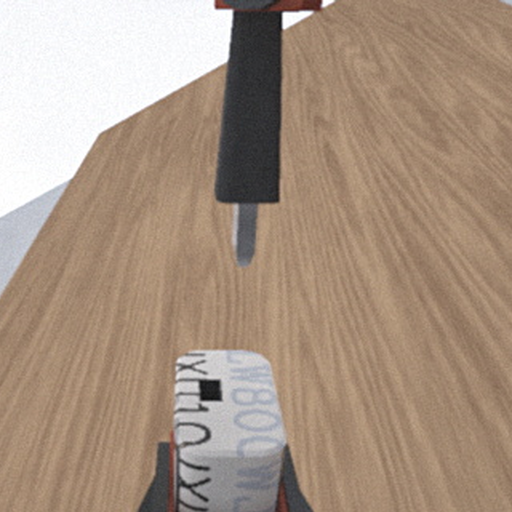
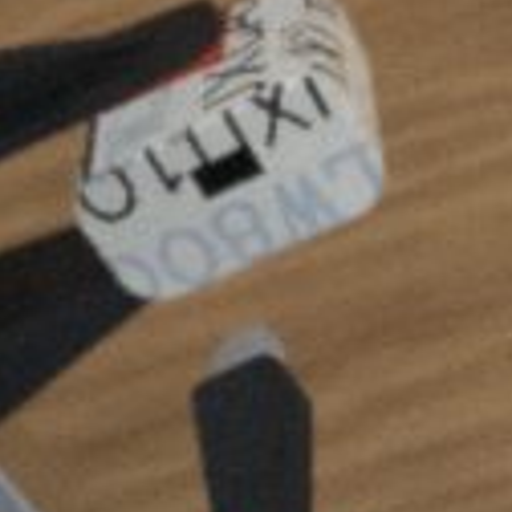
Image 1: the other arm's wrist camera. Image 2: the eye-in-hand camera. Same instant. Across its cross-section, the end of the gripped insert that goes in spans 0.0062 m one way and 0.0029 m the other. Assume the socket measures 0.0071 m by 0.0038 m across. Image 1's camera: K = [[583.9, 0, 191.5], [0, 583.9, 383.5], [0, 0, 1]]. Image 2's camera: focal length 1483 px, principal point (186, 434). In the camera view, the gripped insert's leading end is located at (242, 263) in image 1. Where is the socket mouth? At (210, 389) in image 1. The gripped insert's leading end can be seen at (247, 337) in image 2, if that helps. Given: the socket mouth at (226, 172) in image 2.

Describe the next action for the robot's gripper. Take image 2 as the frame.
Swing the gripped insert's rear end 2 degrees to the left, pivoting on its tip. Shift the gripped insert 2 mm to the left and 4 mm nearer to the camera. Then slide it straight in.
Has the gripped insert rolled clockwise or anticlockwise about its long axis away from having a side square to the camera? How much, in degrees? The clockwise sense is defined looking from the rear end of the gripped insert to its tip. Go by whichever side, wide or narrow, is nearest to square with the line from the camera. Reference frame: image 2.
26 degrees anticlockwise
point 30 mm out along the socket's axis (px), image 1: (216, 231)
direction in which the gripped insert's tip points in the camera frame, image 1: [-0.01, 0.86, 0.52]
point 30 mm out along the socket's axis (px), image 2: (227, 336)
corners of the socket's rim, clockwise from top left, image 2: (190, 172), (247, 145), (263, 171), (206, 198)
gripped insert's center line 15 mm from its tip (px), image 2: (254, 433)
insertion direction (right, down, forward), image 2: [0.02, -0.65, 0.76]
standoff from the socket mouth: 25 mm
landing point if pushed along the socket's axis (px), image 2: (244, 202)
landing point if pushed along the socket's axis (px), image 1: (233, 390)
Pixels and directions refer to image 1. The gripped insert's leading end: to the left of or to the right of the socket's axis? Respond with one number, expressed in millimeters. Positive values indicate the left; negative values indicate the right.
-4
